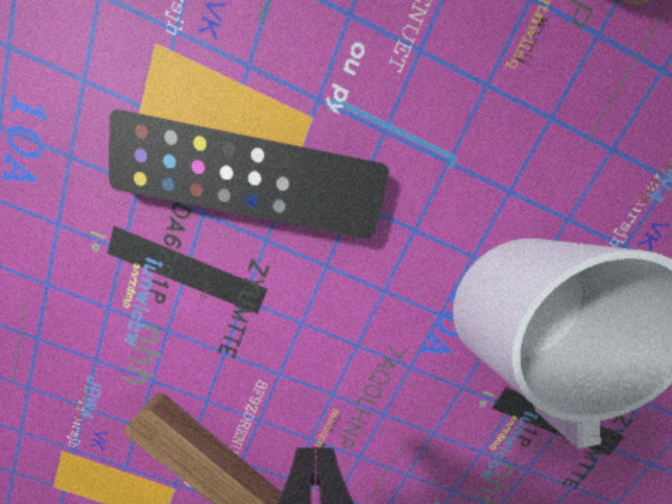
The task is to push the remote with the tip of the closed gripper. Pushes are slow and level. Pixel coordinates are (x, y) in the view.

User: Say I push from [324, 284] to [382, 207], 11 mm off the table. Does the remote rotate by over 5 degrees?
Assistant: Yes.
